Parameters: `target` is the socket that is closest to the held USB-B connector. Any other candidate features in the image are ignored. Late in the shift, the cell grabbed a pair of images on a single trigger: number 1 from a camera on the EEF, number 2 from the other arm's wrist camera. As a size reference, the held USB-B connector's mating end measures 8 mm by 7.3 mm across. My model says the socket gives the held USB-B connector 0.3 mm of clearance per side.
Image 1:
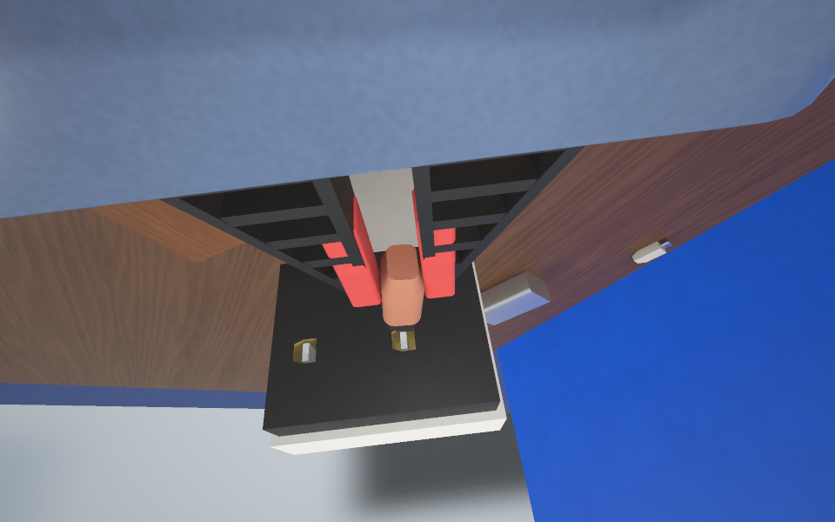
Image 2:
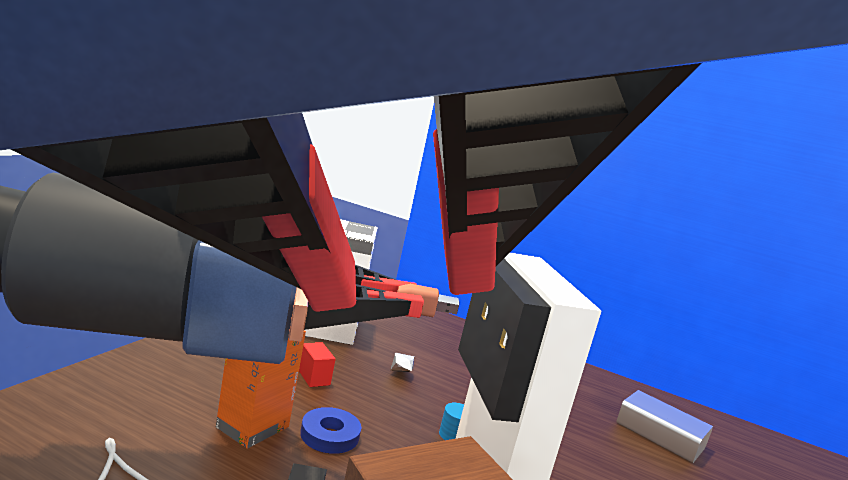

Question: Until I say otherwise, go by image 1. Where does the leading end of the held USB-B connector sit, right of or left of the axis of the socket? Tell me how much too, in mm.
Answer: right, 0.8 mm

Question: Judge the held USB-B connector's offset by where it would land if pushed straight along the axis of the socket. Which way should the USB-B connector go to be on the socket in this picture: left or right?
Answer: left

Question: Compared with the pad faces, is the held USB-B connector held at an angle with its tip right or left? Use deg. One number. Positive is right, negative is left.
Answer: -7

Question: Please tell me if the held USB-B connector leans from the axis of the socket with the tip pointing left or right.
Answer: left

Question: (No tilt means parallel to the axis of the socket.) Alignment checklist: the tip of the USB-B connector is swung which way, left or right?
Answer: left
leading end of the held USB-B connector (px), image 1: (400, 320)
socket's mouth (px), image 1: (403, 339)
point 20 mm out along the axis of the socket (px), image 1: (396, 314)
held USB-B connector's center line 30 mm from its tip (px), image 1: (402, 269)
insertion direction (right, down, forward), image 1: [0.08, 0.53, 0.84]
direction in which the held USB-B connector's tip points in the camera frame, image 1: [-0.05, 0.54, 0.84]
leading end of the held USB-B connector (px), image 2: (457, 307)
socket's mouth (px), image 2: (485, 311)
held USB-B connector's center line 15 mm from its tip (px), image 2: (430, 302)
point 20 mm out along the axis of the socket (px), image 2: (450, 306)
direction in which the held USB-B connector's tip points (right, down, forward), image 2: [0.98, 0.19, 0.09]
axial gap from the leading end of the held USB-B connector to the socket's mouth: 15.7 mm
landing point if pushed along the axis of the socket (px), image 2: (484, 311)
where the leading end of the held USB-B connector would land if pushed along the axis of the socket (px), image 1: (405, 338)

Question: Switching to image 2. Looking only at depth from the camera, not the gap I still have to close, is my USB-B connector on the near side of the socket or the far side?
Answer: It's on the far side.

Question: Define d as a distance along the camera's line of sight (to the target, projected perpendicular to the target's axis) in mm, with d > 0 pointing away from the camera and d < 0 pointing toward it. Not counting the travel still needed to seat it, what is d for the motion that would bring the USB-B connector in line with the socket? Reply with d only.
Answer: -0.8
